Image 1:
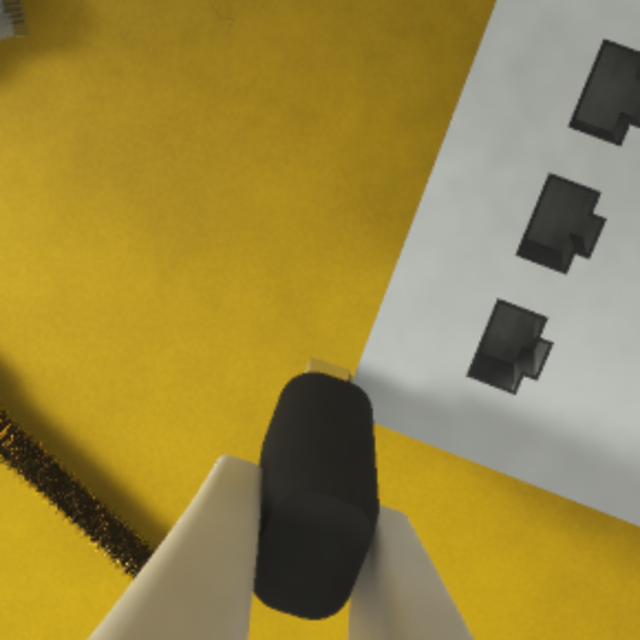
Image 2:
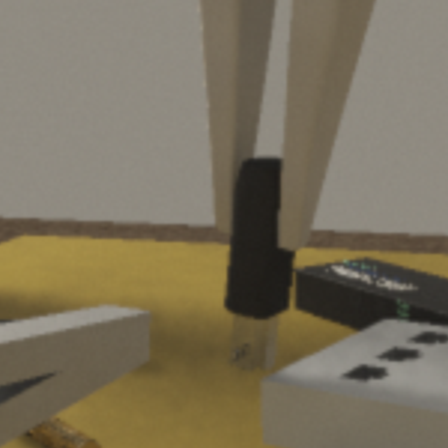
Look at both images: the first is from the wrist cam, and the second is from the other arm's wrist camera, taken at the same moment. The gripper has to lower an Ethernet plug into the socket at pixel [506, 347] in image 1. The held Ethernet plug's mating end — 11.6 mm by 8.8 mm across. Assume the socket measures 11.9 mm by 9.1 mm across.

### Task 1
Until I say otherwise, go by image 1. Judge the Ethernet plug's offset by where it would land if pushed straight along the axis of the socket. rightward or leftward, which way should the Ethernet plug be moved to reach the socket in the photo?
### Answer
rightward
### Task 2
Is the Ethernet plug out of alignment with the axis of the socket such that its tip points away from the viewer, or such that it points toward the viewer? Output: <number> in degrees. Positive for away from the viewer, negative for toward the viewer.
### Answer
0
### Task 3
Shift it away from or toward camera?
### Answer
Toward
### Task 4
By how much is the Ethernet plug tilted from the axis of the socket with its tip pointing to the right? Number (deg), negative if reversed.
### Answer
-8
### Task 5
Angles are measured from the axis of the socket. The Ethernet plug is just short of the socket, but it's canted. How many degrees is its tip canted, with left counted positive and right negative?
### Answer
+8°
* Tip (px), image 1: (318, 396)
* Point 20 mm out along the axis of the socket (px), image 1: (504, 383)
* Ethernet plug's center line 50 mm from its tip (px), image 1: (311, 541)
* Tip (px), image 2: (251, 363)
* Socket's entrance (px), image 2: (364, 372)
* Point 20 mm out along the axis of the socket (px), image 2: (362, 297)
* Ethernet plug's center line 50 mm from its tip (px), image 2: (270, 177)
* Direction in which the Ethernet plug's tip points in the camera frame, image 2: [-0.08, 0.99, 0.15]
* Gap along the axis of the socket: 3.3 mm
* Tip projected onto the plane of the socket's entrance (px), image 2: (251, 375)
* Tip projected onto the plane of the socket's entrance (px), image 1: (321, 390)
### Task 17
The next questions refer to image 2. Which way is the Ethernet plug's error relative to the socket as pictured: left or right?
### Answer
Left
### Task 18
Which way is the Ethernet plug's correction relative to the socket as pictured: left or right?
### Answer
Right
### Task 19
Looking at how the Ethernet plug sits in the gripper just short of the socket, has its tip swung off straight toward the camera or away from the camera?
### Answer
Its tip has swung 4° away from the camera.
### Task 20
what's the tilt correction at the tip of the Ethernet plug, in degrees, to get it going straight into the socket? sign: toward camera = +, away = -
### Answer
+4°
